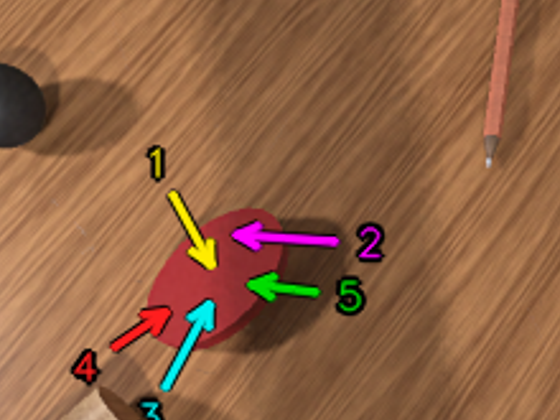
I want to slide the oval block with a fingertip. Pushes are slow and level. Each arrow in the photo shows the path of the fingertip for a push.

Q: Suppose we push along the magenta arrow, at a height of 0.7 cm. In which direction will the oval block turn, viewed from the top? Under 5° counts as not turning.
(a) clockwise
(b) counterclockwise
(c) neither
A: b

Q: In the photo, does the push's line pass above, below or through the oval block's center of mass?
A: Above it

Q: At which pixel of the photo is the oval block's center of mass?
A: (220, 279)

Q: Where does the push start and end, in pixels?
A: From (334, 241) to (237, 234)
